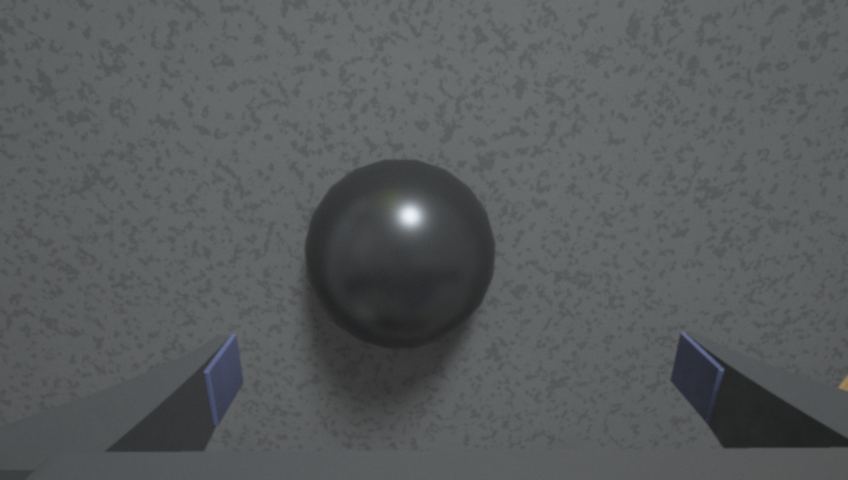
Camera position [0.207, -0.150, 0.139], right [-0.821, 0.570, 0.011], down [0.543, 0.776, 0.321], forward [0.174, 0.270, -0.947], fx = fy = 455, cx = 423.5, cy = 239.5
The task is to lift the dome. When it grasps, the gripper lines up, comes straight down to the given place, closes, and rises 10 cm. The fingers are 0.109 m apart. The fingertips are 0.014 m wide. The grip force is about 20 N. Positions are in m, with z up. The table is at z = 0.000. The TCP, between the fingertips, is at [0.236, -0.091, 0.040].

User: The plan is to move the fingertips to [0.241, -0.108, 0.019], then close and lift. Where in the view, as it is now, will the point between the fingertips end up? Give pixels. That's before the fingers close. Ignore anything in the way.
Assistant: [403, 282]

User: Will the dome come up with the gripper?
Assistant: No.
